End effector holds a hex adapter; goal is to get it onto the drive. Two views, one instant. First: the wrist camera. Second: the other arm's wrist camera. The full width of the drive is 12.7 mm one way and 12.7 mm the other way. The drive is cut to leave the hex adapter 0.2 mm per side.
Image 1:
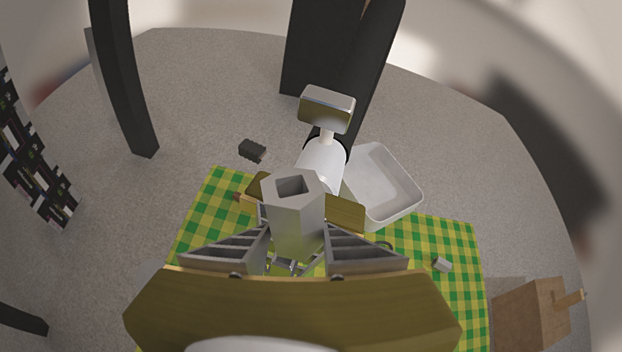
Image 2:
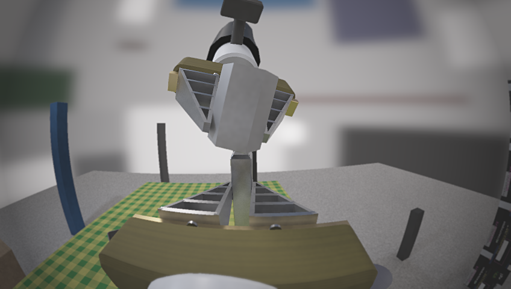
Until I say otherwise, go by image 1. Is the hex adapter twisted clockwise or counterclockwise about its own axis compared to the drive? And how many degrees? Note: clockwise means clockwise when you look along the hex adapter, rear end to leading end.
Counterclockwise, 30.2°

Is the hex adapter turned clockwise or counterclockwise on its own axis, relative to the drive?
Counterclockwise

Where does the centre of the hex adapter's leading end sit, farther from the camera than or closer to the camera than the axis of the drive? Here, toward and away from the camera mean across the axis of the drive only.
Farther

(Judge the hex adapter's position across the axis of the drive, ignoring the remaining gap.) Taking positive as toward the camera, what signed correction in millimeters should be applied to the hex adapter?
+8.3 mm

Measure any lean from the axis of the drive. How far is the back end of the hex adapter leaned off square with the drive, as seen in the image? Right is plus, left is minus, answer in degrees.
-13.9°

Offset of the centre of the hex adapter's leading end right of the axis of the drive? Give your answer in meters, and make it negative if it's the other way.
0.0040

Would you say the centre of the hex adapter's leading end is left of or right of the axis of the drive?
Right

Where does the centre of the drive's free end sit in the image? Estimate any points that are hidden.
[285, 256]

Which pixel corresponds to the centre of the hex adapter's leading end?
[297, 240]

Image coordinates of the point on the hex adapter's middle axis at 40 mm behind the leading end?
[291, 187]

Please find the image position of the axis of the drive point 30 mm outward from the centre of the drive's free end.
[292, 227]

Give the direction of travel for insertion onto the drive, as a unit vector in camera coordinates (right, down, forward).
[-0.22, 0.75, 0.62]

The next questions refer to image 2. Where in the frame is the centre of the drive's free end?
[241, 152]

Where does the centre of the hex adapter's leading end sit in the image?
[233, 143]

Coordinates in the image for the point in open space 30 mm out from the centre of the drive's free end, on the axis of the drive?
[240, 102]

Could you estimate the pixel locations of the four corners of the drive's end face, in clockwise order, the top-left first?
[233, 149], [250, 150], [249, 155], [231, 155]

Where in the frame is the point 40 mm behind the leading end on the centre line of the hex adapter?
[250, 71]

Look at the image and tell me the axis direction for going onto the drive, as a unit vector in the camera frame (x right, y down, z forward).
[0.00, 0.97, 0.24]

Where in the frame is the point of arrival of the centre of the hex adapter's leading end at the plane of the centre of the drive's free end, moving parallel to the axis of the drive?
[233, 157]

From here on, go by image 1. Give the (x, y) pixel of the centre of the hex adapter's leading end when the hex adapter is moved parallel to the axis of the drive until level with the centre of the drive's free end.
[295, 247]
